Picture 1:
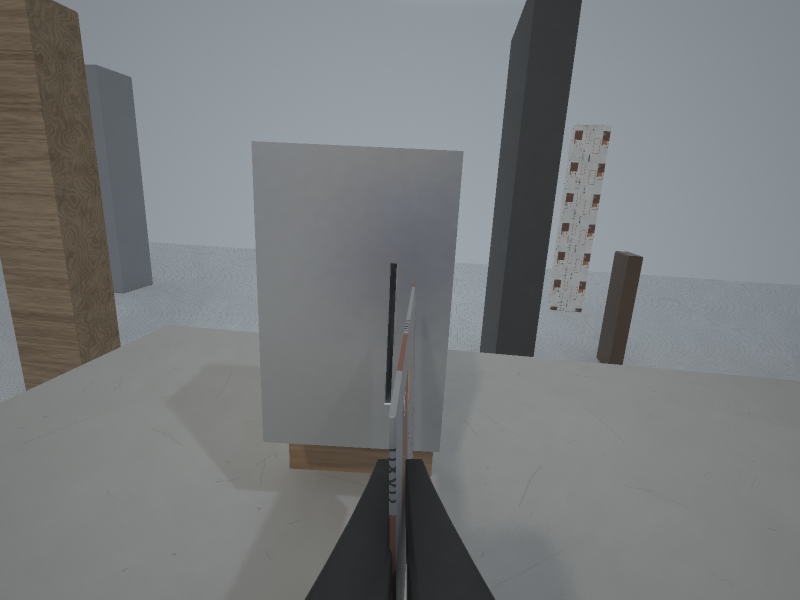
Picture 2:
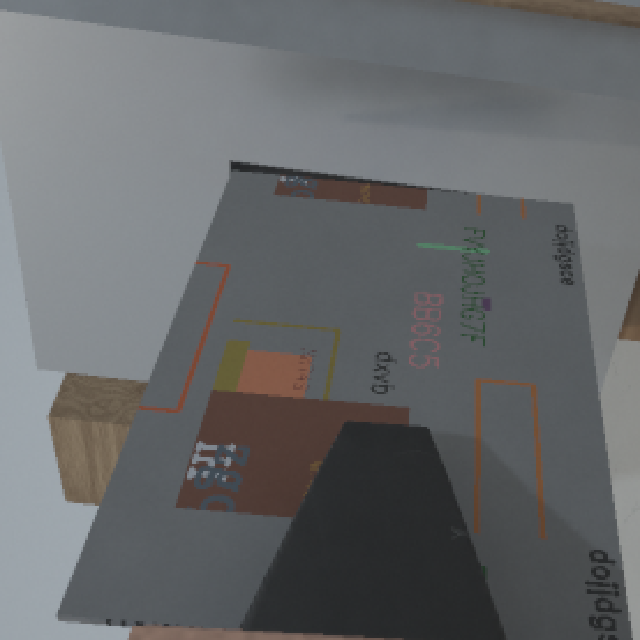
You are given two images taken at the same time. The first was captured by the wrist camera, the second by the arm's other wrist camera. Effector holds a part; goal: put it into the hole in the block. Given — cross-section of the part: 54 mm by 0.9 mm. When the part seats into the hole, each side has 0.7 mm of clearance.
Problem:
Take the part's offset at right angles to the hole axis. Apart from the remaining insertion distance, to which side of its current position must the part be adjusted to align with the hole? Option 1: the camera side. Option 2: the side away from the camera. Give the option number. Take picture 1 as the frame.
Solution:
1
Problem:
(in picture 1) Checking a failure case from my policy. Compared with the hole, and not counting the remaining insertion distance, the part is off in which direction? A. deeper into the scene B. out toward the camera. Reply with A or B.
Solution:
A
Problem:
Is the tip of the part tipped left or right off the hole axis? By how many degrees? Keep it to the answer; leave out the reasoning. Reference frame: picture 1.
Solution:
2 deg right
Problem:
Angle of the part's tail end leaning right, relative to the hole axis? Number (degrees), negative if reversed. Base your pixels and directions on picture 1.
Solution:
-2
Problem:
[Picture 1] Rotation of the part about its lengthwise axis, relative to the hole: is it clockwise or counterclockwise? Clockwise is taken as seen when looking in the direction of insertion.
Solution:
Counterclockwise
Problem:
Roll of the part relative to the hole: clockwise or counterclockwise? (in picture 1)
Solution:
Counterclockwise
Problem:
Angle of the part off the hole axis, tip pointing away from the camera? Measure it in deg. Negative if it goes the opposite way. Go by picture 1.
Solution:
1
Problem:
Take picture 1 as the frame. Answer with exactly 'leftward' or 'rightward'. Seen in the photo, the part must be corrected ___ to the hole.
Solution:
leftward
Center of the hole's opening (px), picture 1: (390, 336)
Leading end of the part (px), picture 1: (413, 361)
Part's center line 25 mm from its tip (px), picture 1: (410, 394)
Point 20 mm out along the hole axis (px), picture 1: (387, 357)
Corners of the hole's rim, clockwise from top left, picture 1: (390, 264), (396, 264), (390, 403), (384, 403)
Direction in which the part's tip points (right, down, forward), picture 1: [0.07, -0.24, 0.97]
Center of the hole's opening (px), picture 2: (388, 189)
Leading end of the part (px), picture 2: (403, 189)
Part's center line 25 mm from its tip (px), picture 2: (392, 277)
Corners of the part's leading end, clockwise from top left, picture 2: (241, 170), (564, 202), (563, 207), (241, 175)
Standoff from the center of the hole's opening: 16 mm
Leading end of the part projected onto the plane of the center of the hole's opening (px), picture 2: (407, 144)
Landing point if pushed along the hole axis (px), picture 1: (413, 344)
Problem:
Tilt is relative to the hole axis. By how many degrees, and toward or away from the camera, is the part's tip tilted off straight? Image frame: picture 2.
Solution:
2 degrees, toward the camera.
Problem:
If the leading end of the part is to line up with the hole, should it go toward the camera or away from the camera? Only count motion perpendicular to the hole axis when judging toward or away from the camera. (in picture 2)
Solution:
Away
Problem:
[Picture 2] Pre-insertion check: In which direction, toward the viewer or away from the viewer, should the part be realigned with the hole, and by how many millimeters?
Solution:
Away from the viewer, 9 mm
